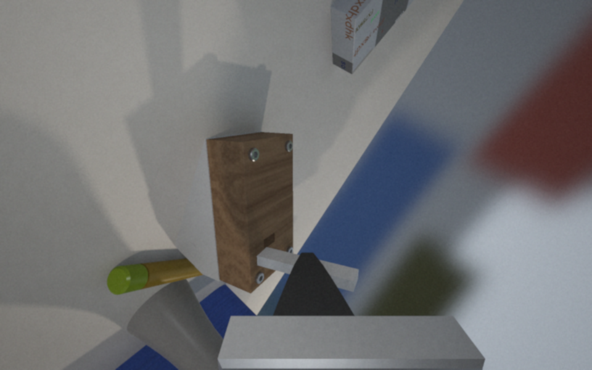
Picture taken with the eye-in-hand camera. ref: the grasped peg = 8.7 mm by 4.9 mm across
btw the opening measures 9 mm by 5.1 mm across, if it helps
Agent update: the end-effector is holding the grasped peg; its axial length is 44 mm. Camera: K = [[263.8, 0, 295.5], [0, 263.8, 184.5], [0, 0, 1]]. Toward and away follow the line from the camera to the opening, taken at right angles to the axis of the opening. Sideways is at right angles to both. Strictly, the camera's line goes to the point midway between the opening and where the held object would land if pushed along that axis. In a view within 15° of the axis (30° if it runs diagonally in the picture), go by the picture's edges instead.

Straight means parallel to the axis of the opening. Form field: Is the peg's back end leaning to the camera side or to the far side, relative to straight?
The back end leans 5° to the far side.
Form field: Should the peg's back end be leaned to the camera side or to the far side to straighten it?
The back end should be leaned 5° to the camera side.
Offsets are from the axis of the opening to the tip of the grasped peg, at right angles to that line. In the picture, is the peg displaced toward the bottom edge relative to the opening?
Yes
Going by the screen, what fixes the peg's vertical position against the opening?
Bring it higher
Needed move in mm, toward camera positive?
-3.0 mm
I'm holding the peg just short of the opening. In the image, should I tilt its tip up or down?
Up
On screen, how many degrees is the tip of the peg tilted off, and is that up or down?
3°, down
